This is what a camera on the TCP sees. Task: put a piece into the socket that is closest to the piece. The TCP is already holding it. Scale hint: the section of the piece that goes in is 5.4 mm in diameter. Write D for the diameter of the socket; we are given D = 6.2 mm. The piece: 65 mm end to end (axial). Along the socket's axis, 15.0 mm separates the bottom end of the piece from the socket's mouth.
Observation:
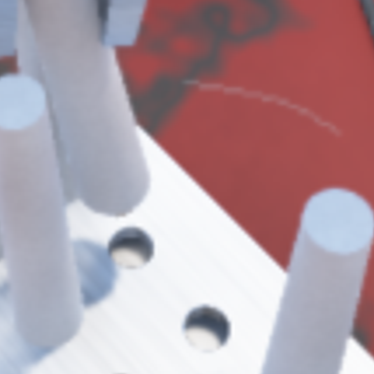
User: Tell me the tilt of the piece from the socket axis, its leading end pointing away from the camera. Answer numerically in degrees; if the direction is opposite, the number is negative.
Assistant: 1

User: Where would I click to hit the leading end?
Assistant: (118, 199)

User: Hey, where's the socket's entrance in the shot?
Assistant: (131, 247)

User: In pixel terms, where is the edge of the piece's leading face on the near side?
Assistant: (119, 218)

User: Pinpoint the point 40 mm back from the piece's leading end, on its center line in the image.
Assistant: (74, 46)

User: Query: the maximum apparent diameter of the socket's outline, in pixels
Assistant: 43 px

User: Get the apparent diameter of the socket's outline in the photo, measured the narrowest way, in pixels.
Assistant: 40 px

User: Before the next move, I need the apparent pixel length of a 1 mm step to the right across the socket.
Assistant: 7.0

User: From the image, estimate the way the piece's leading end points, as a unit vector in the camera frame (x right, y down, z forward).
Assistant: [0.23, 0.58, 0.78]

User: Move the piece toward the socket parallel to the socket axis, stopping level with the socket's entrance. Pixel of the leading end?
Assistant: (120, 246)

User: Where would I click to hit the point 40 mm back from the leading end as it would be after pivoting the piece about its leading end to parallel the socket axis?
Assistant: (111, 40)

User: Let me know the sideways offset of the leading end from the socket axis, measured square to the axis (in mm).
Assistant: 2 mm
